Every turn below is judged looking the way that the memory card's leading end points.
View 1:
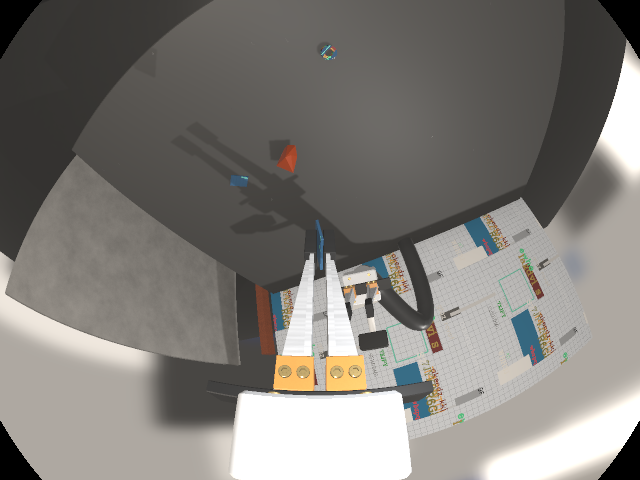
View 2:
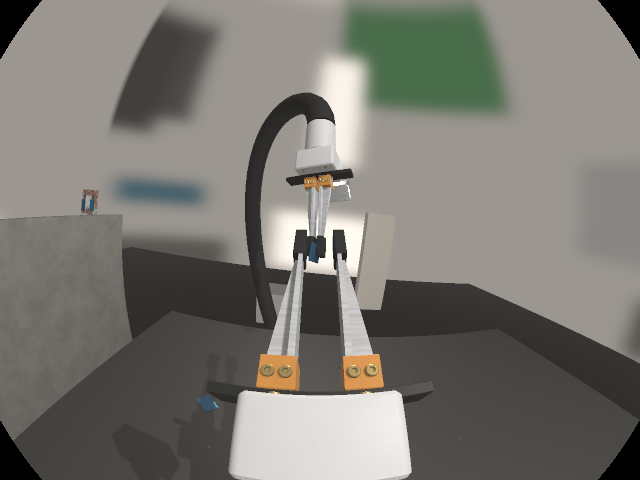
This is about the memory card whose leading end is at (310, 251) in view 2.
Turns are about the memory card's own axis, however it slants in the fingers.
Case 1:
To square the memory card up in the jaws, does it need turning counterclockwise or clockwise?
Clockwise
